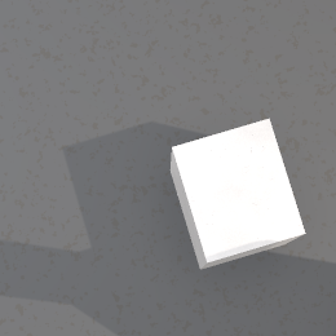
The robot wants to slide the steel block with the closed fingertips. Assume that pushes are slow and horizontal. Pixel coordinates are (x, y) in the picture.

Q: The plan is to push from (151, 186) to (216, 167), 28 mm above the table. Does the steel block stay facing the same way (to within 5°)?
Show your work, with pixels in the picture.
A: In the picture, it goes mostly right.
The center of mass is at (232, 199).
The push's line passes above the center of mass.
Pushing right, above the center of mass, turns it clockwise.
Answer: No.
